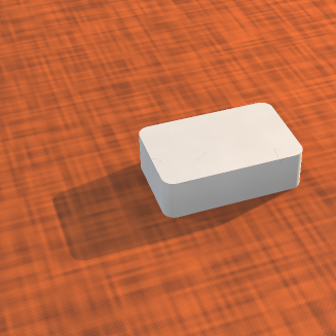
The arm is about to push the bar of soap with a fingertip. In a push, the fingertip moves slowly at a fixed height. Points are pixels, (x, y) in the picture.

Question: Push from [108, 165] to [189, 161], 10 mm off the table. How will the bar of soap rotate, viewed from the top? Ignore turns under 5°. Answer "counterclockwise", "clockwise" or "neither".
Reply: neither
